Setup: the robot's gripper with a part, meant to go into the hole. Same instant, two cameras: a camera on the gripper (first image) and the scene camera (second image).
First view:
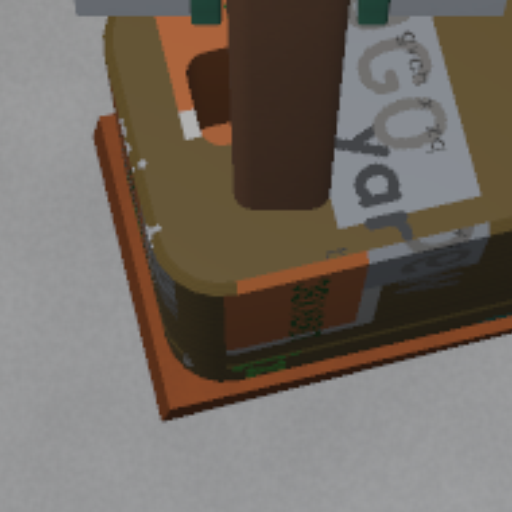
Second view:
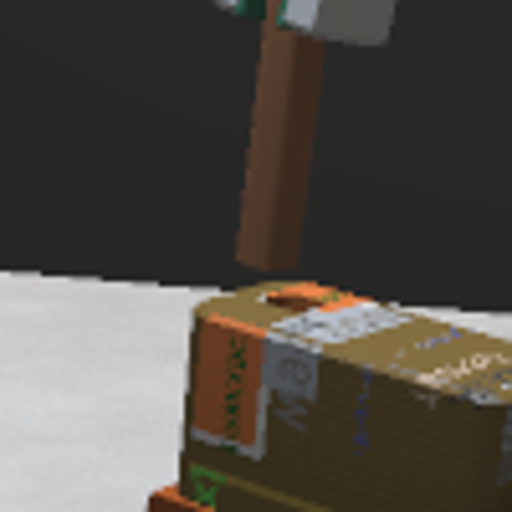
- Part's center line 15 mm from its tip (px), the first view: [284, 86]
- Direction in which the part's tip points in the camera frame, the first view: [0.01, 0.21, 0.98]
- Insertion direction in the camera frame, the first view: [0.00, 0.16, 0.99]

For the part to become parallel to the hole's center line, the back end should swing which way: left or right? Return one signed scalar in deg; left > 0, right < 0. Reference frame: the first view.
-1

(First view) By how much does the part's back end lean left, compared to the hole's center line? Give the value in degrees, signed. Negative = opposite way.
+1

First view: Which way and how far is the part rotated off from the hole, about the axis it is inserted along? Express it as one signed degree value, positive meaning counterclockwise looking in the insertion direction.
-14°

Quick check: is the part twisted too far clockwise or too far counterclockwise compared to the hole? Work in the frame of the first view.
clockwise
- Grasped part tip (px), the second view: [266, 264]
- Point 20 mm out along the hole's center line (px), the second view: [305, 188]
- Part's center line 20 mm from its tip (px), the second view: [281, 145]

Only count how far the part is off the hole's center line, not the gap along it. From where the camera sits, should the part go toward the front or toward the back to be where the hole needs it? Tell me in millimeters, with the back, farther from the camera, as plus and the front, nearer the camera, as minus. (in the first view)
+10.0 mm

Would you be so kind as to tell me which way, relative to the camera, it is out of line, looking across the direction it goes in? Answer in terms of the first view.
Toward the camera
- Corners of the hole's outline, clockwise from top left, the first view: [181, 57], [278, 35], [302, 127], [204, 149]
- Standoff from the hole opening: 8.8 mm
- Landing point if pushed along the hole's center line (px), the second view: [261, 314]
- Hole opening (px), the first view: [241, 92]

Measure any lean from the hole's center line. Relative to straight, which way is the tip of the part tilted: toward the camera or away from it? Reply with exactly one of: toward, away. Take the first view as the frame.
toward

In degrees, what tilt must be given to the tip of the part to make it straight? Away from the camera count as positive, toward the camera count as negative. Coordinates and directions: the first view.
+3°
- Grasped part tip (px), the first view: [281, 164]
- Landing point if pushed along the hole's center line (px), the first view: [279, 198]
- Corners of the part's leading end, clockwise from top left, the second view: [232, 259], [269, 256], [300, 268], [263, 271]
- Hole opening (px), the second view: [294, 302]

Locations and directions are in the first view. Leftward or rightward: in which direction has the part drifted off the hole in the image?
Rightward

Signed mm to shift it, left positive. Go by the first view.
3.7 mm
